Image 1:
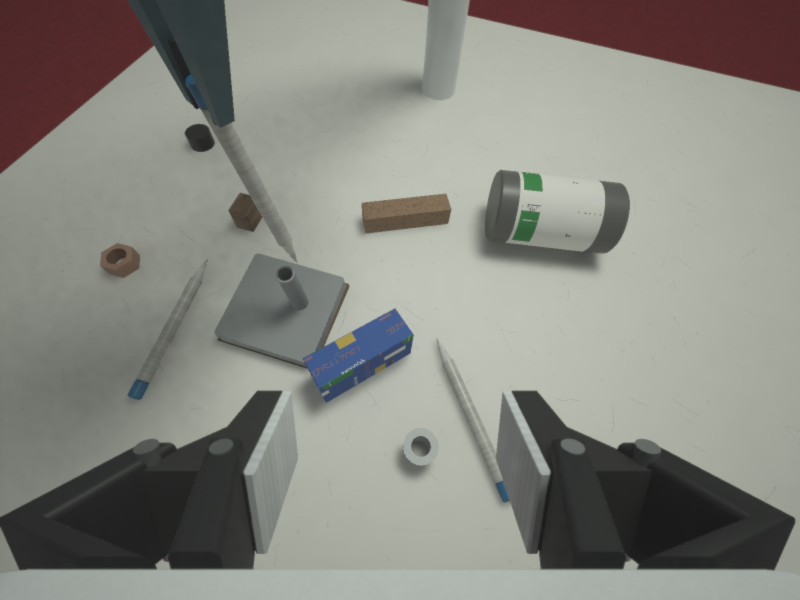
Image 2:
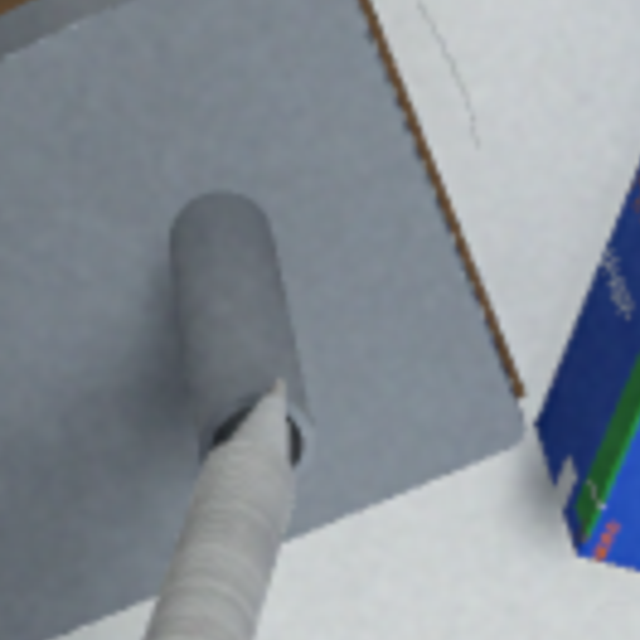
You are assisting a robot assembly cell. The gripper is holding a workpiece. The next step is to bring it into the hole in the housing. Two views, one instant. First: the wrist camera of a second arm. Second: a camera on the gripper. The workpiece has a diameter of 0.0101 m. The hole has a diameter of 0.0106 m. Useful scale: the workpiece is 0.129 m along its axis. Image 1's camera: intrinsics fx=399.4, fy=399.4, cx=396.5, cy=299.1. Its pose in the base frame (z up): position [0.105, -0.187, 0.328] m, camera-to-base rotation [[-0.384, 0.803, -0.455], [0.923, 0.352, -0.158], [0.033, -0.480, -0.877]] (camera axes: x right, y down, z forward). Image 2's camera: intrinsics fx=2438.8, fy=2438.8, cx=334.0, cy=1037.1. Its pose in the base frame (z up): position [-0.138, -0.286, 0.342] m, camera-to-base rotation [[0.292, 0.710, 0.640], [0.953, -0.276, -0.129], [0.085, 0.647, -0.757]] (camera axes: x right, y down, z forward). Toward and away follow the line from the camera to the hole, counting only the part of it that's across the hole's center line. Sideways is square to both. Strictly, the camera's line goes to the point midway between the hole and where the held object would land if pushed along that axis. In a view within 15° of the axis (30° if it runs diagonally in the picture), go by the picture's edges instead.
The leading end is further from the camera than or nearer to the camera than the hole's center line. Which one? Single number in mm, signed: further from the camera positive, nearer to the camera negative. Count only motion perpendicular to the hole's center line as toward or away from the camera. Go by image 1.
2.0
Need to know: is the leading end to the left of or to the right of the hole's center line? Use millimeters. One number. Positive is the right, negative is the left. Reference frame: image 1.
10.9
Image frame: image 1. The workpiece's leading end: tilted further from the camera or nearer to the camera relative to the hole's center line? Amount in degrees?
nearer, 14 deg
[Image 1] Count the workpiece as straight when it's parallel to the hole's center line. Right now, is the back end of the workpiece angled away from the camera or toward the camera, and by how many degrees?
Away from the camera, 14 degrees
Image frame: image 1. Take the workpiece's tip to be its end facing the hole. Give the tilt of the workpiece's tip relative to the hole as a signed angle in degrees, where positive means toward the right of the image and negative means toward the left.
+3°
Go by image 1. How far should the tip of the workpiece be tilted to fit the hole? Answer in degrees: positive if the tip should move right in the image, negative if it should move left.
-3°
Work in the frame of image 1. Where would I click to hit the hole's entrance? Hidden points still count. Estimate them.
(285, 274)
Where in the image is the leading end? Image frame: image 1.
(297, 262)
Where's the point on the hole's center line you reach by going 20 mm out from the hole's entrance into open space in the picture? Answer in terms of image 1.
(277, 260)
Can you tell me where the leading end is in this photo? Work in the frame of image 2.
(280, 382)
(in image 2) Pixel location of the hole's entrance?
(257, 447)
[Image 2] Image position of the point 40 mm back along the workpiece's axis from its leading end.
(220, 572)
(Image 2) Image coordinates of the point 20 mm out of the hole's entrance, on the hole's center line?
(274, 544)
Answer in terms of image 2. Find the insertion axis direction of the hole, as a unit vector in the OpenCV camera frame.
[-0.12, -0.70, 0.70]
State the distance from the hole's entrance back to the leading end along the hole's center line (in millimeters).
4.7 mm
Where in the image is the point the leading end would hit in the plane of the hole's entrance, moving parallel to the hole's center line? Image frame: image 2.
(276, 361)
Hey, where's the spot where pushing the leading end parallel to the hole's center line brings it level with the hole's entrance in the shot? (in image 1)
(298, 265)
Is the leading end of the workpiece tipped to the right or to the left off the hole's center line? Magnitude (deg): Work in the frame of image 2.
right, 14 deg
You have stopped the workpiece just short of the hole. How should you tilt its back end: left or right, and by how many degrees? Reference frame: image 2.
Right, 14°
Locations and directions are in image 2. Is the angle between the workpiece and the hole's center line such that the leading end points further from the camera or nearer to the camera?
further
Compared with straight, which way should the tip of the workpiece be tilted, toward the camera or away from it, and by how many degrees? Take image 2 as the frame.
Toward the camera, 5°
